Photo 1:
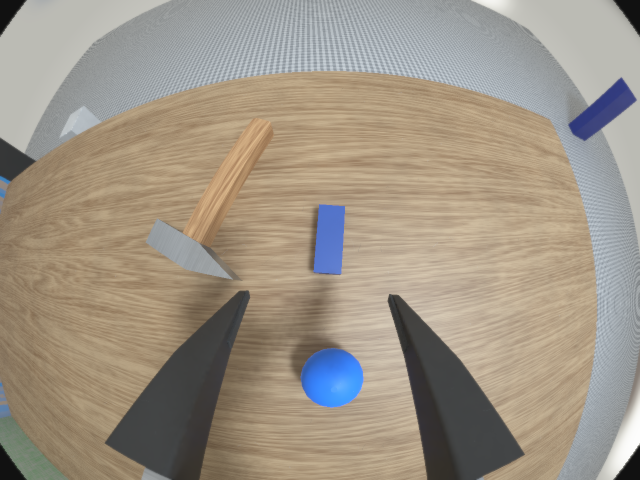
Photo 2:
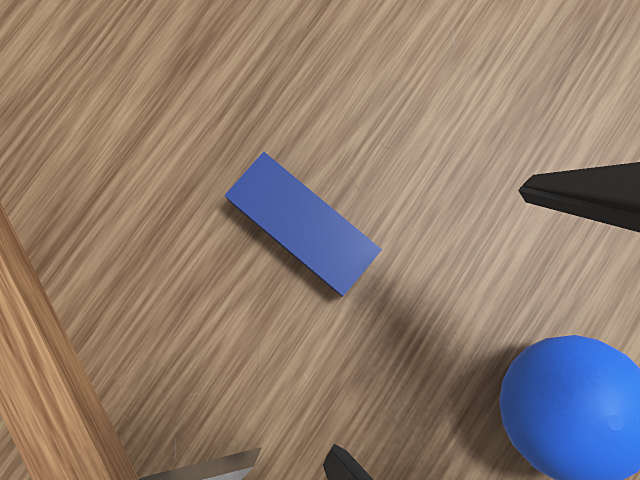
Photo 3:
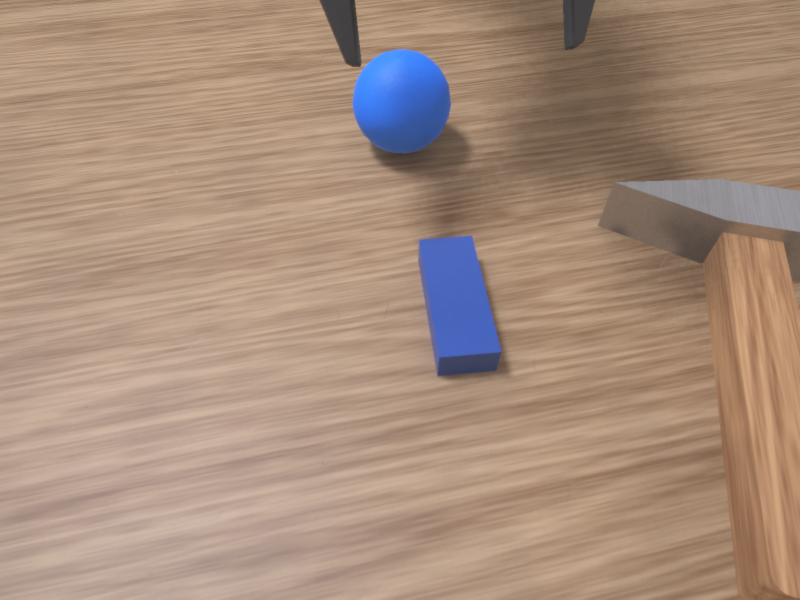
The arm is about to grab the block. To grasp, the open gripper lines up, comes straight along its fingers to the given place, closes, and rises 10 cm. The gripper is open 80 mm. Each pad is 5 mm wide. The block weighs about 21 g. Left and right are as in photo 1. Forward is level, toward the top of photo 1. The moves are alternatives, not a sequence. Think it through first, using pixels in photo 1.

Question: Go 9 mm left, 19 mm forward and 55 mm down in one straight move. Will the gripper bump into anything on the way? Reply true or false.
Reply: Path of the gripper's tip: (318, 297) to (307, 272)
Height above the table: 91 mm to 36 mm
Nothing is in the way.
Answer: false

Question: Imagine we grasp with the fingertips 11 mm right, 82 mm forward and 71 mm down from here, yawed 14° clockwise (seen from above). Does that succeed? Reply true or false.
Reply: Open fingertips: (289, 194) and (372, 215)
Their height above the table: 21 mm
Way in: clear.
Between the pads: nothing. They close 6 mm short of it.
Answer: false

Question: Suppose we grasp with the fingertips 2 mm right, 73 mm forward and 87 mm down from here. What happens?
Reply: Open fingertips: (280, 218) and (361, 220)
Their height above the table: 4 mm
Way in: clear.
The fingers overlap it by 16 mm from their tips.
Width at the pads: 26 mm
Once gripped, the pads press on it about 5° from head-on.
Weight: about 21 g
Center of mass: (329, 239)
The pads can hold that.
Answer: It's held firmly, and lifts cleanly.

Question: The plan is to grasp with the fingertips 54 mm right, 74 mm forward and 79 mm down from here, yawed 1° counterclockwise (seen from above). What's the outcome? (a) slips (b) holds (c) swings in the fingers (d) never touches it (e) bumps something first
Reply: Open fingertips: (334, 215) and (413, 217)
Their height above the table: 12 mm
Way in: a finger hits the block at (333, 219).
Answer: e

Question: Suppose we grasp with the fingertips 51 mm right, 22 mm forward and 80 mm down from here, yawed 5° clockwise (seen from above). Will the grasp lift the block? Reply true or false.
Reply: Open fingertips: (331, 265) and (414, 274)
Their height above the table: 11 mm
Way in: a finger hits the block at (330, 271).
Answer: false

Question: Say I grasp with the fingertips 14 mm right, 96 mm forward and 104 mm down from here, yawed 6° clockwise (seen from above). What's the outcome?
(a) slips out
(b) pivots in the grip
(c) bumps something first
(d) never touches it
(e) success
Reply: Open fingertips: (295, 200) and (368, 208)
Their height above the table: -13 mm
Way in: a finger hits the table at (370, 216).
Answer: c
